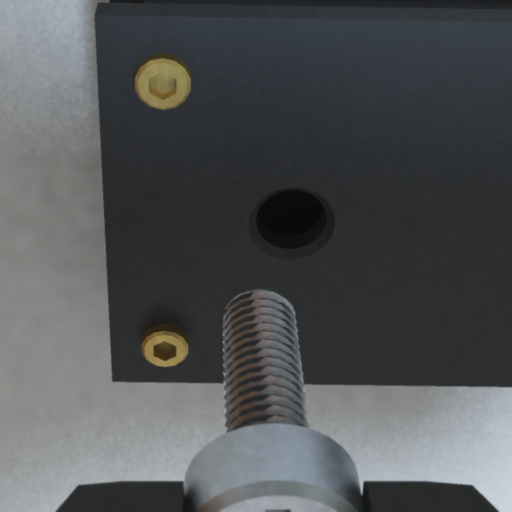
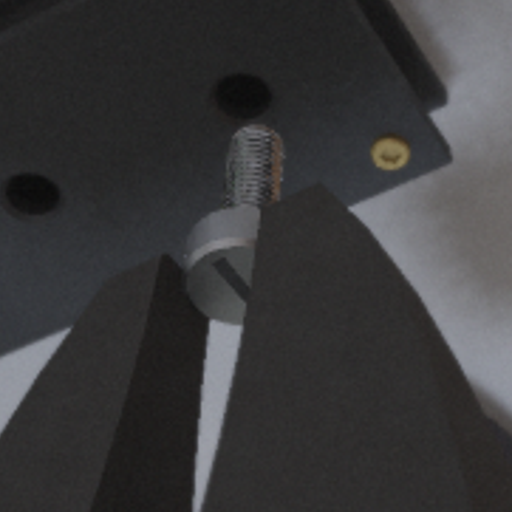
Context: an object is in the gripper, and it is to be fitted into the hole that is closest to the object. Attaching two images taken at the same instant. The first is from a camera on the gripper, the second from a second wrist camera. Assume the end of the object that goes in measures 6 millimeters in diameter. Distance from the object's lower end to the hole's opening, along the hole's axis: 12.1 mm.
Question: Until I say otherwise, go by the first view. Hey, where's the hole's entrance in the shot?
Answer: (291, 224)
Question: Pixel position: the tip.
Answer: (258, 316)
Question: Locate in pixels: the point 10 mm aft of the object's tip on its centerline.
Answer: (265, 404)
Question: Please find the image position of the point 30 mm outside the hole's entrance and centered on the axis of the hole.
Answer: (327, 483)
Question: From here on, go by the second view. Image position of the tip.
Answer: (257, 145)
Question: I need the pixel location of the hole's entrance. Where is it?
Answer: (242, 100)
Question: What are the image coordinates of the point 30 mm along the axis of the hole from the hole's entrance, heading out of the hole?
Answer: (218, 274)
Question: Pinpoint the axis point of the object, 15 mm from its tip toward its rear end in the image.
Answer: (246, 235)
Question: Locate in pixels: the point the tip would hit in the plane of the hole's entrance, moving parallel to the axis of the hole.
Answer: (264, 82)
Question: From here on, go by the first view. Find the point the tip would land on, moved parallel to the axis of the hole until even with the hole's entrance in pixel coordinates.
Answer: (252, 232)
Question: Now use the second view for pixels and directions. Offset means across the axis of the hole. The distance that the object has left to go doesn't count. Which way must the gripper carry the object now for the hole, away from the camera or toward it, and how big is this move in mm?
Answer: Away from the camera, 2.9 mm.
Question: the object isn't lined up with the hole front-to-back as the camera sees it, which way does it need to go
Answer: back, away from the camera
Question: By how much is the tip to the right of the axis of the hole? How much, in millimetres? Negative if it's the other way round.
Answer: 2.2
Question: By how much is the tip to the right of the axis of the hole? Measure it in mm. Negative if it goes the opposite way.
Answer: 2.2
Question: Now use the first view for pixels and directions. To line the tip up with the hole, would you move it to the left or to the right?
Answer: right
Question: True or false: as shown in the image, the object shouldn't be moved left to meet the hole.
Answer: True
